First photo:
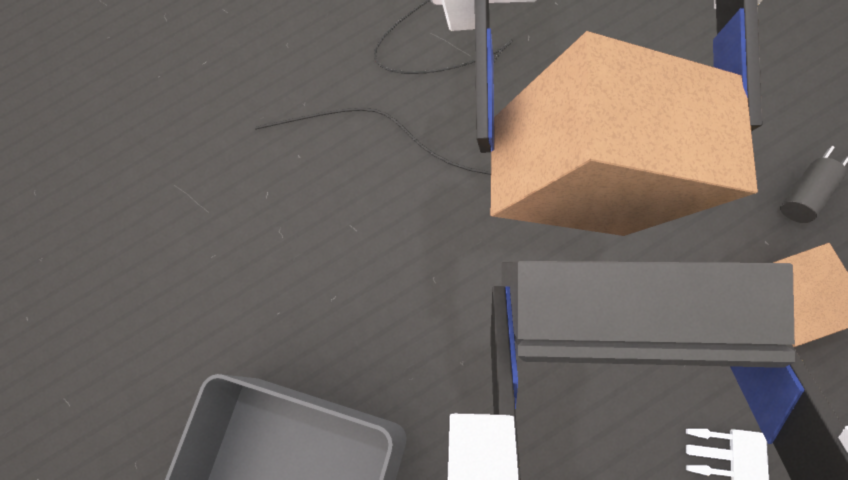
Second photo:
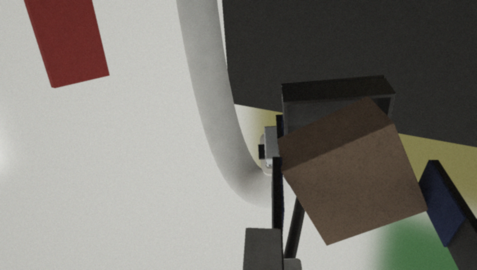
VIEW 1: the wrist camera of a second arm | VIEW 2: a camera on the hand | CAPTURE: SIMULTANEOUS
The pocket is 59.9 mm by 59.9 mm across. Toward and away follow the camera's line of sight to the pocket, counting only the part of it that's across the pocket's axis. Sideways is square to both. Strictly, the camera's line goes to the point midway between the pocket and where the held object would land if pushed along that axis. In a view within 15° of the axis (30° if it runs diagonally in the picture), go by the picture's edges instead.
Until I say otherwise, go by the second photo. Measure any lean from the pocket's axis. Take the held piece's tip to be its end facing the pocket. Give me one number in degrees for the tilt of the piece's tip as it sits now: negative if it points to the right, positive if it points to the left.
+4°
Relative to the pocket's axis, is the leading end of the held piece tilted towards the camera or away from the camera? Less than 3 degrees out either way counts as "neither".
Away
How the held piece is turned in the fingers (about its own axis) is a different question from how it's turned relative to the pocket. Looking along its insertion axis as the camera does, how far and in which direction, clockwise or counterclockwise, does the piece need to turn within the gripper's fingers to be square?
It needs to turn 29° clockwise in the fingers.
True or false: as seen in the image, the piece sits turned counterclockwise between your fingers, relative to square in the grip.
True
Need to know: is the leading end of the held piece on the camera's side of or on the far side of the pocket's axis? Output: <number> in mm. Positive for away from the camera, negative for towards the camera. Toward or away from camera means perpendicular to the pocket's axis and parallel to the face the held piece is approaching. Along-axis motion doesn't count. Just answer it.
-3
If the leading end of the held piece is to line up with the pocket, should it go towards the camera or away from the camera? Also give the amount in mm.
3 mm away
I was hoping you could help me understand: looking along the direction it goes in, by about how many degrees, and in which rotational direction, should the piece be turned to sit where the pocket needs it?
24° clockwise
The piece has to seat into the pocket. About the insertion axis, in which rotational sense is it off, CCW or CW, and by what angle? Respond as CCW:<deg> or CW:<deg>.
CCW:24
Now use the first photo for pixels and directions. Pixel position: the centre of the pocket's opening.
(616, 262)
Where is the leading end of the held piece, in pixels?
(610, 205)
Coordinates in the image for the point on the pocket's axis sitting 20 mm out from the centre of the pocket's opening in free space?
(615, 196)
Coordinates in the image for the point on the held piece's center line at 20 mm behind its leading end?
(608, 145)
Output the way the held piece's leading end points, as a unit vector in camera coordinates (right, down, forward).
[-0.04, 0.97, -0.24]
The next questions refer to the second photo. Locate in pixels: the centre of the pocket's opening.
(334, 140)
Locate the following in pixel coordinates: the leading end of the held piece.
(339, 154)
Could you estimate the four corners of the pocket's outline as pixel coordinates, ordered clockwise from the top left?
(287, 105), (391, 97), (376, 170), (289, 174)
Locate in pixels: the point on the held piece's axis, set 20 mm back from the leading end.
(348, 173)
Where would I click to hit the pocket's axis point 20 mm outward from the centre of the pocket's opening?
(341, 161)
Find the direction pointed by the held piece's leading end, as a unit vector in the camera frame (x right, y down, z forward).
[0.07, -0.44, 0.89]
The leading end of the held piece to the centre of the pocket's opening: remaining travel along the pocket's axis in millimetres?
17 mm
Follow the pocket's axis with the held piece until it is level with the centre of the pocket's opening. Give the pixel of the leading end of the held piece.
(334, 136)
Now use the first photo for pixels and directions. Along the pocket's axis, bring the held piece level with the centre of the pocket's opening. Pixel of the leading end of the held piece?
(611, 262)
